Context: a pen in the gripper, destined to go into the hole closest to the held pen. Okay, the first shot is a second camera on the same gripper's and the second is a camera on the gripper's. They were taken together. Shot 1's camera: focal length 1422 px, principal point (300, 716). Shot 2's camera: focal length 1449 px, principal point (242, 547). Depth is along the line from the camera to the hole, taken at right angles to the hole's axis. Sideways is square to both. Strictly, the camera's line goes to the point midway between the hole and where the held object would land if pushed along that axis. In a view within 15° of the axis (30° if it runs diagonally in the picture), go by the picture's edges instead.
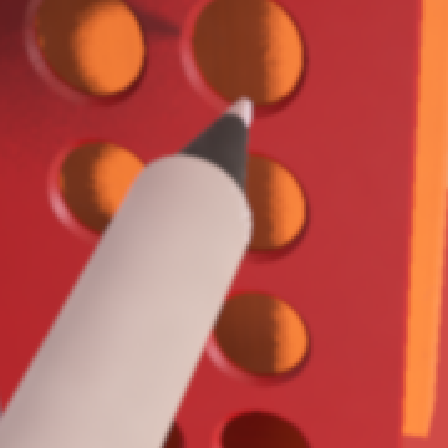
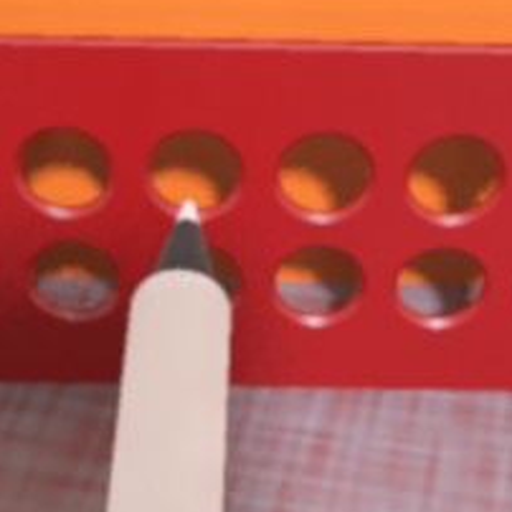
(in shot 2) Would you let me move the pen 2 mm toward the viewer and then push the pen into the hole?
Not yet. That move goes the wrong way. Move the pen 2 mm away from the viewer. Then push it straight in.
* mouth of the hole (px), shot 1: (243, 55)
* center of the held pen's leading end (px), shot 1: (244, 104)
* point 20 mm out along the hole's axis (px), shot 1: (193, 151)
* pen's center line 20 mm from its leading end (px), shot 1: (191, 211)
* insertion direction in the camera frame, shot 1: [0.20, -0.73, 0.65]
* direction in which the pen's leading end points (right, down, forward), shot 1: [0.20, -0.73, 0.65]
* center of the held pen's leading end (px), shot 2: (189, 205)
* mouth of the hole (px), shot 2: (194, 175)
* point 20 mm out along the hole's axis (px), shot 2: (187, 269)
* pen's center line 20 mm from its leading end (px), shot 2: (181, 306)
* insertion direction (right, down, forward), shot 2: [0.02, -0.71, 0.70]
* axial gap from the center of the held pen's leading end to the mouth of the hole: 11 mm
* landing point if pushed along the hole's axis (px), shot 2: (192, 157)
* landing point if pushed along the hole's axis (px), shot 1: (268, 55)
